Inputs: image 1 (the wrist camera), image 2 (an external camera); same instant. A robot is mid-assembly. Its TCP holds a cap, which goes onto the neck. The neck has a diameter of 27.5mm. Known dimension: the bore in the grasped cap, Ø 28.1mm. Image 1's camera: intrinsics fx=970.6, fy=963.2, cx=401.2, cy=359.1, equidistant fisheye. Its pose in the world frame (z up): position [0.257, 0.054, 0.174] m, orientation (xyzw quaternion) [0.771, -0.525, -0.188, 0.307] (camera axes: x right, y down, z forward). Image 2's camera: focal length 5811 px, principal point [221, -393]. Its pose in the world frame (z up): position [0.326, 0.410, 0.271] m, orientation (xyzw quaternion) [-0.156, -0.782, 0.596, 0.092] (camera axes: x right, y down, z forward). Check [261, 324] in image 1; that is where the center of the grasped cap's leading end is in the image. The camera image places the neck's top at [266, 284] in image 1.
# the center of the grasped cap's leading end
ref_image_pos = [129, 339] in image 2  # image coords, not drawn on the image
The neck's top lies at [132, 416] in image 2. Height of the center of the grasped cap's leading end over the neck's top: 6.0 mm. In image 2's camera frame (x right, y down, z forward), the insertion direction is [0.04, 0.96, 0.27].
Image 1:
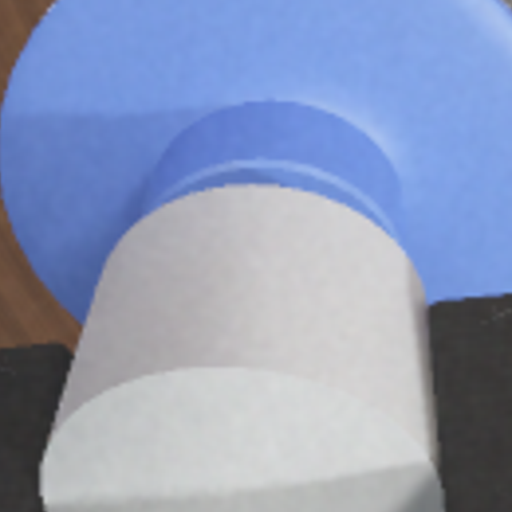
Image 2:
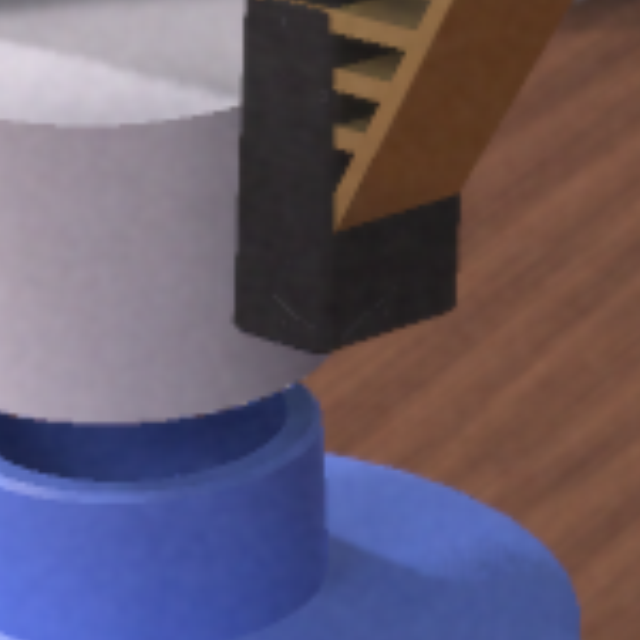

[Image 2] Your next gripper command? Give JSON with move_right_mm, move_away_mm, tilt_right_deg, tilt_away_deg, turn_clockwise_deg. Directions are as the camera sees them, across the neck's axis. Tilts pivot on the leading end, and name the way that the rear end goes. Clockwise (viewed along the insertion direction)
{"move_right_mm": 0.0, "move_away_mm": 0.0, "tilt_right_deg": 0, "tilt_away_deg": 0, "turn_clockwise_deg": 0}
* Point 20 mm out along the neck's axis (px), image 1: [249, 435]
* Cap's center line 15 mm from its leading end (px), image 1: [247, 444]
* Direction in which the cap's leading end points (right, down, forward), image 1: [-0.03, -0.67, 0.74]
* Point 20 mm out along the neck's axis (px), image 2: [119, 157]
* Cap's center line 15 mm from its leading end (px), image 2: [119, 144]
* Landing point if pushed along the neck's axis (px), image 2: [133, 416]
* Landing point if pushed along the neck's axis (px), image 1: [266, 284]
